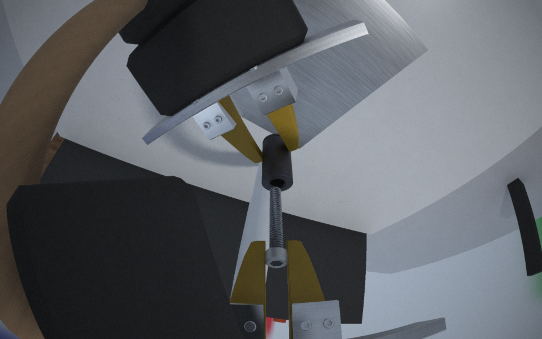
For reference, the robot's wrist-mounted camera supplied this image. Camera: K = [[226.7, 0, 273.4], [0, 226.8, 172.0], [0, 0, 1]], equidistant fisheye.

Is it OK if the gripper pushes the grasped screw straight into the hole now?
No. Swing the grasped screw's tail end 14 degrees to the far side, pivoting on its tip. Move the grasped screw 1.2 mm right and 2.4 mm to the near side. Then slide it straight in.
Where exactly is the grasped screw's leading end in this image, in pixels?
(275,190)
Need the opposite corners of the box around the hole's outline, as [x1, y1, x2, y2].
[270, 179, 284, 187]
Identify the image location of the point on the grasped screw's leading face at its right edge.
(280,190)
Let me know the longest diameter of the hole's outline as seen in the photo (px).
14
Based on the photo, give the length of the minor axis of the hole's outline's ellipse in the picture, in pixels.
8
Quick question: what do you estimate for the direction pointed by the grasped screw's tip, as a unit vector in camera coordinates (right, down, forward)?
[-0.01, -0.63, 0.77]
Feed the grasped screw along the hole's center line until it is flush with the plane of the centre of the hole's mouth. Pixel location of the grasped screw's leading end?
(275,186)
